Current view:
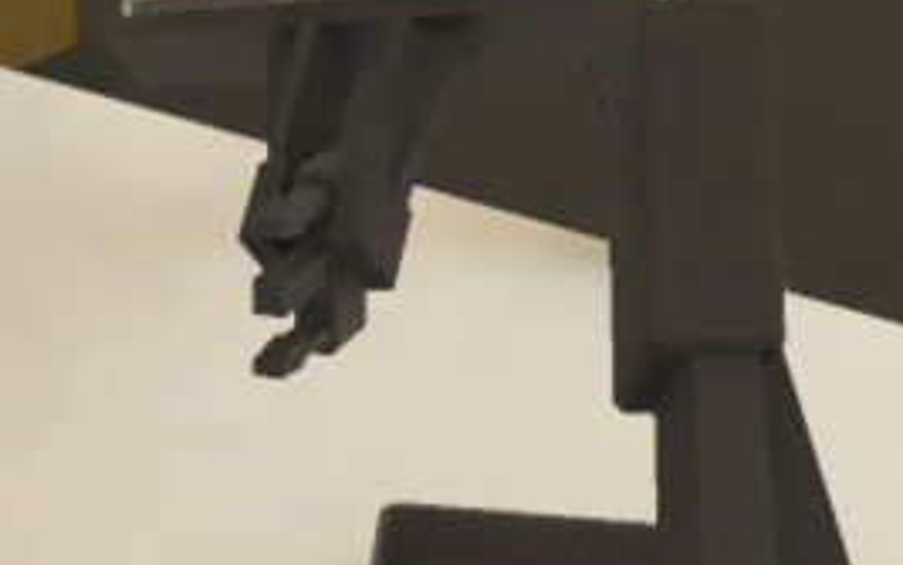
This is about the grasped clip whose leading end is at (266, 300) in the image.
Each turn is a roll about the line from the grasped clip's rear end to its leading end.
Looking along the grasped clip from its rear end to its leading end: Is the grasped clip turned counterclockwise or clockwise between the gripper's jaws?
counterclockwise
